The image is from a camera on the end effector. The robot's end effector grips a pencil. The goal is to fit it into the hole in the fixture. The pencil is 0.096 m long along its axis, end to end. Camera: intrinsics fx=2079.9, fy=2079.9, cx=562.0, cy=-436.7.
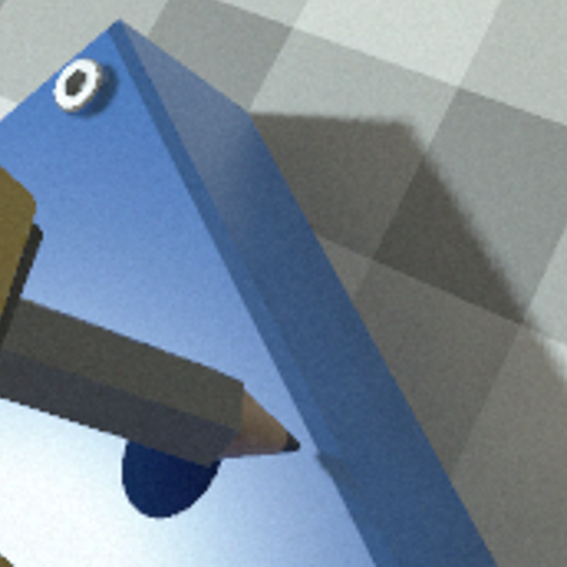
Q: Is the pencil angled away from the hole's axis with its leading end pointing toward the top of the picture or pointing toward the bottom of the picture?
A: Up
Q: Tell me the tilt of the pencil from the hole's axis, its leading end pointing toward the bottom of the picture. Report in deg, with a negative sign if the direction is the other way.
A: -5.7
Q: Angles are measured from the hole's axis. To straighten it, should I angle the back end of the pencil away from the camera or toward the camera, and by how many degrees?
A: Toward the camera, 8.6 degrees
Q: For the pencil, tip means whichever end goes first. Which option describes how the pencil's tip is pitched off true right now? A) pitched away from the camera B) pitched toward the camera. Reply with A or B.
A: B
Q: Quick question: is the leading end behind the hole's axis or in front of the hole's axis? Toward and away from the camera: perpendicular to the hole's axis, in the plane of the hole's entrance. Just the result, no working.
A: In front
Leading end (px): (297, 446)
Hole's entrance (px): (172, 453)
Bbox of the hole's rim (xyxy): [121, 389, 225, 518]
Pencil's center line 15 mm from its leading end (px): (159, 398)
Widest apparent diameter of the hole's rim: 135 px
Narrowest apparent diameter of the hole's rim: 95 px
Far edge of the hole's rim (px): (131, 431)
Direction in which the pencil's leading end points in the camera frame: [0.59, 0.50, 0.63]
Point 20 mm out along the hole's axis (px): (19, 376)
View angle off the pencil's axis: 45.2°
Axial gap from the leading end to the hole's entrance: 1.4 mm
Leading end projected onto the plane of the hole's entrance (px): (306, 452)
